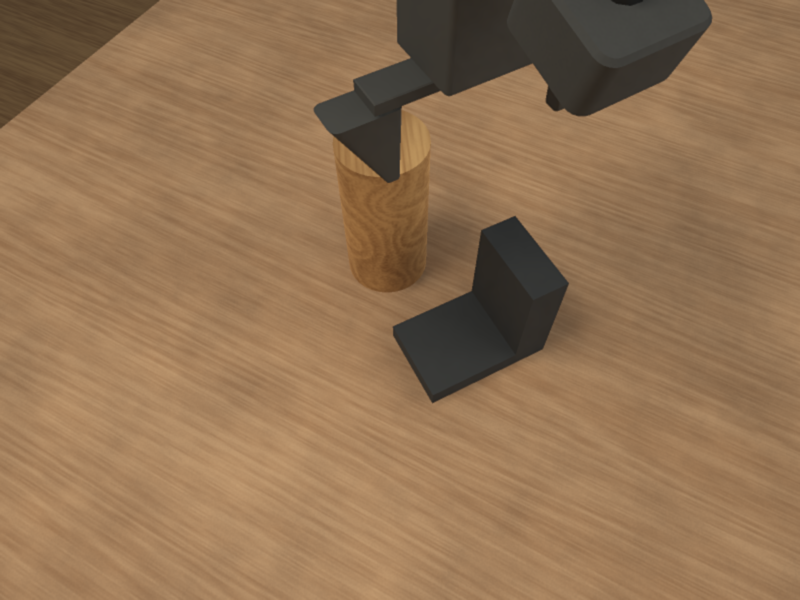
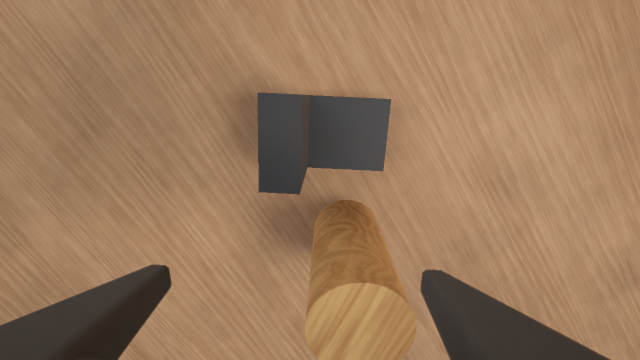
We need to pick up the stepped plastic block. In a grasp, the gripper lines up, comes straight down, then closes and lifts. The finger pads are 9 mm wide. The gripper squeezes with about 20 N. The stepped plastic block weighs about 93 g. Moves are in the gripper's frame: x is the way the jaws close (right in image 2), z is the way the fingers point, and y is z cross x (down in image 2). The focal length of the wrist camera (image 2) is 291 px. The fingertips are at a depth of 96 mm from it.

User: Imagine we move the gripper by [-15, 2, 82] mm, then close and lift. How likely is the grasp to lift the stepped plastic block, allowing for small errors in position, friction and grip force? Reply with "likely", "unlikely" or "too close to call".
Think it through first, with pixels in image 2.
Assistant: Open fingertips: [216, 198] and [353, 199]
Their height above the table: 45 mm
Way in: clear.
Between the pads: nothing. They close 7 mm to the side of it.
Answer: unlikely
